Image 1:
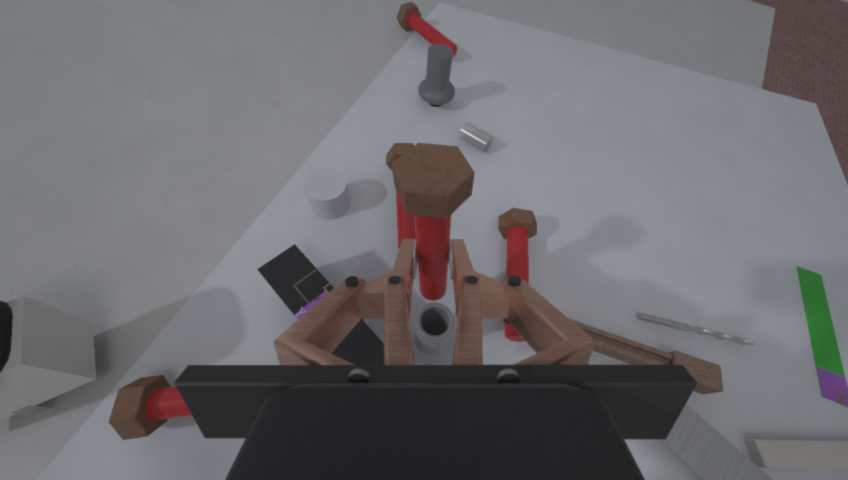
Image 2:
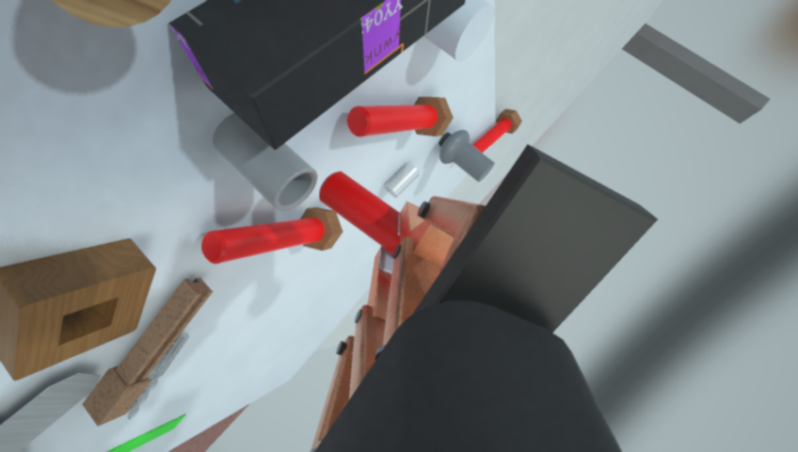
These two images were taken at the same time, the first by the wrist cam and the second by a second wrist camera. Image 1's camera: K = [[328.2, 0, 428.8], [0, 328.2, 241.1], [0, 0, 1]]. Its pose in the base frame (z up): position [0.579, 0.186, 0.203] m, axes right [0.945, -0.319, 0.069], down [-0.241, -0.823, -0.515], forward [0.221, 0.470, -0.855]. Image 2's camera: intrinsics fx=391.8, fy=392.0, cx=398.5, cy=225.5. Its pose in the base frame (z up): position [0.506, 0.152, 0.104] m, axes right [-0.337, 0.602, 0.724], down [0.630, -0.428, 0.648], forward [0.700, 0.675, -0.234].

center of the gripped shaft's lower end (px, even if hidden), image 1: [433, 289]
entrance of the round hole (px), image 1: [435, 320]
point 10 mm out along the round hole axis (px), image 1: [437, 314]
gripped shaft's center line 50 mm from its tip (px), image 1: [432, 235]
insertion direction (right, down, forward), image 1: [-0.07, 0.51, 0.85]
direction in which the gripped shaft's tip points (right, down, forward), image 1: [0.01, 0.58, 0.81]
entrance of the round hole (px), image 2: [297, 191]
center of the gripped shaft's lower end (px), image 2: [328, 184]
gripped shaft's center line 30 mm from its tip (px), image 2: [388, 227]
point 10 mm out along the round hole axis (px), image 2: [315, 208]
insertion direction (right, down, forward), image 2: [-0.72, -0.65, 0.23]
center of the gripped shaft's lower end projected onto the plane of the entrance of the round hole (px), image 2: [327, 183]
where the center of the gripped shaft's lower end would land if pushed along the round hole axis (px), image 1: [432, 290]

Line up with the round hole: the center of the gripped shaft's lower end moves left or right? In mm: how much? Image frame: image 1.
right, 5.0 mm

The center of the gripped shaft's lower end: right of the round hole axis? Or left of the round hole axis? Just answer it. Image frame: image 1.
left

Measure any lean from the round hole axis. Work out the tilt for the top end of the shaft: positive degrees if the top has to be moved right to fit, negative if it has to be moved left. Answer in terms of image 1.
+5.5°

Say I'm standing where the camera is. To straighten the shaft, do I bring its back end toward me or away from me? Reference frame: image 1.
Toward

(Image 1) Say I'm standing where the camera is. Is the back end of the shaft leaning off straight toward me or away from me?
Away

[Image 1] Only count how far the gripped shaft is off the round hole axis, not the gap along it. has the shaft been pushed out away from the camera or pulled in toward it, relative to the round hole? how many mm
pushed out away from the camera, 16.2 mm

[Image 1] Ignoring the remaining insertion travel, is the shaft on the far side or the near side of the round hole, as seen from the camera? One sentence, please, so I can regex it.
It is on the far side.

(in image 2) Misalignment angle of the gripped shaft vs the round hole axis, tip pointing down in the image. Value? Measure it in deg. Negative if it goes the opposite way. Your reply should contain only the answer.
6.3

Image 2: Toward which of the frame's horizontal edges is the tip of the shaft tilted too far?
Toward the bottom edge
